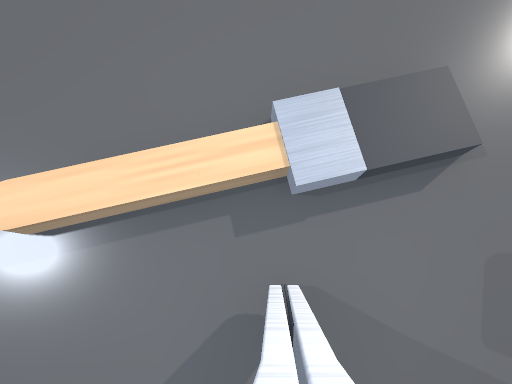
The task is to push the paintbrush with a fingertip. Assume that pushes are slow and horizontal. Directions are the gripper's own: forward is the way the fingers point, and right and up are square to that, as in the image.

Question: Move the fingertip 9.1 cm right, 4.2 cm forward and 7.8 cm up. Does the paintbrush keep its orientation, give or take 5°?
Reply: No.
